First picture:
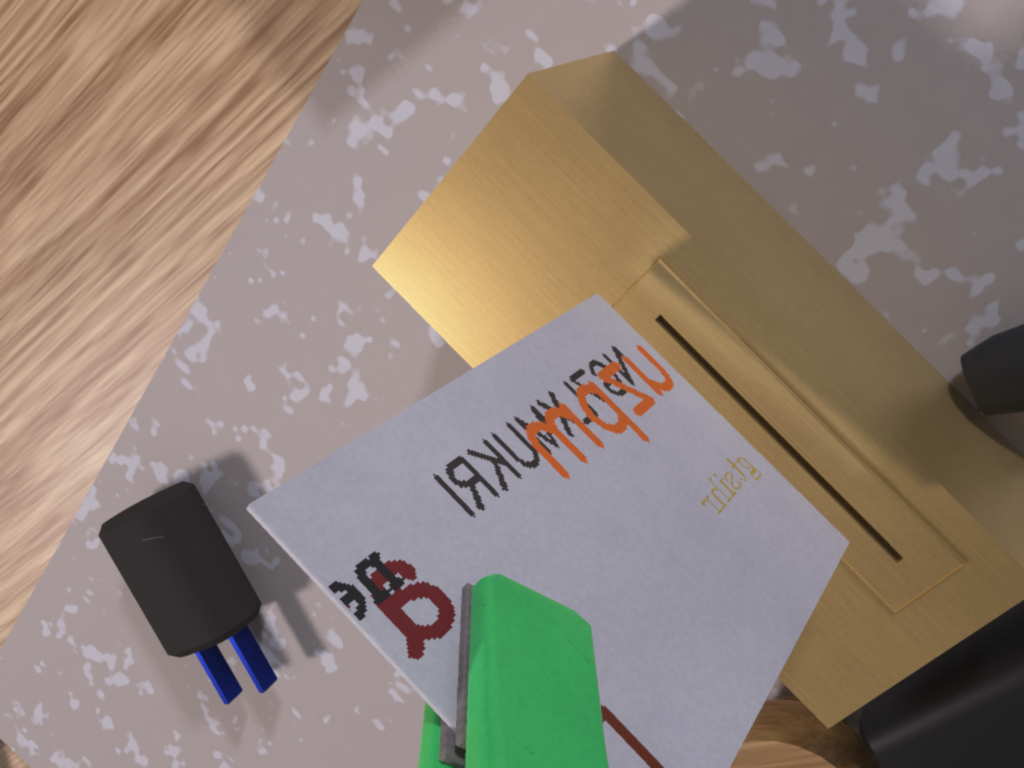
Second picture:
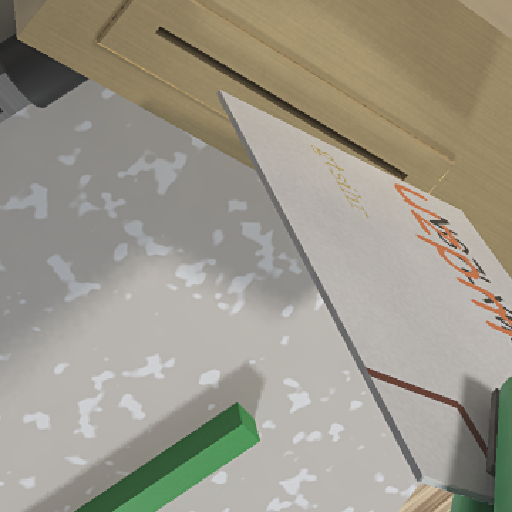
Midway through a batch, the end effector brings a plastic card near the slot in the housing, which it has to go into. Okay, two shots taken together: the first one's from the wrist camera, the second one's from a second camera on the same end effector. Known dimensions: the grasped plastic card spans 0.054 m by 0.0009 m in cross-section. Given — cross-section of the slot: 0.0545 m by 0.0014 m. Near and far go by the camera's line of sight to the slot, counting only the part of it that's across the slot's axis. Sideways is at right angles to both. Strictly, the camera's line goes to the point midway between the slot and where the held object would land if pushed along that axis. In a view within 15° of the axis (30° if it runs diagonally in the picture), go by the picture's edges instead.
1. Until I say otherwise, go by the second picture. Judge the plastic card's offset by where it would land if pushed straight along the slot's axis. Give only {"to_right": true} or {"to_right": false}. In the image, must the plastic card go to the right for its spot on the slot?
{"to_right": false}
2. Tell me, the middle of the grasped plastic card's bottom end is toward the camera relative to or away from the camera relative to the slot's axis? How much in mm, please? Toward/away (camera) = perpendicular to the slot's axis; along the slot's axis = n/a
away, 8 mm
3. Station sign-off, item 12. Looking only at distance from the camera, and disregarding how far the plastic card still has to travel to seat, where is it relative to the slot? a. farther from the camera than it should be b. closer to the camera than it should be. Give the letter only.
a
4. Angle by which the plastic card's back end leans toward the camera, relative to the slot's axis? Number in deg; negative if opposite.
-2
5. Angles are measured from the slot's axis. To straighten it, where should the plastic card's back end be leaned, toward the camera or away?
It should be leaned toward the camera.
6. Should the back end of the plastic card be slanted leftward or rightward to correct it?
It should be slanted leftward.
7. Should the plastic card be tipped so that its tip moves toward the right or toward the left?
Its tip should move toward the right.
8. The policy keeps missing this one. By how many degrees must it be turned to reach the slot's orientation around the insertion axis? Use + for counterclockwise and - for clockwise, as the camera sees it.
-2°
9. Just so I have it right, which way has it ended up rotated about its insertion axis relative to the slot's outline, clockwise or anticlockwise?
Anticlockwise
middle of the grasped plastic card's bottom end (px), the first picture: [719, 416]
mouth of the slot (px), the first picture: [778, 438]
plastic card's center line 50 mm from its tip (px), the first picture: [590, 552]
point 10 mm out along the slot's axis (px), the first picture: [765, 461]
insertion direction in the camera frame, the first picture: [0.38, -0.32, 0.87]
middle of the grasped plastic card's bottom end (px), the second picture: [347, 155]
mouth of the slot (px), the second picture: [290, 108]
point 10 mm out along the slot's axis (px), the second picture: [302, 138]
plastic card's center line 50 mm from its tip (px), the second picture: [464, 339]
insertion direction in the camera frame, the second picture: [-0.34, -0.46, 0.82]
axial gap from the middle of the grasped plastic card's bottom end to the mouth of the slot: 8 mm
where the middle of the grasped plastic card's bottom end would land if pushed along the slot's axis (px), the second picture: [335, 130]
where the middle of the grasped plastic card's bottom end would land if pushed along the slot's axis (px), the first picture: [732, 398]
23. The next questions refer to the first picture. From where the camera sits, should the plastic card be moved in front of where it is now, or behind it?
behind
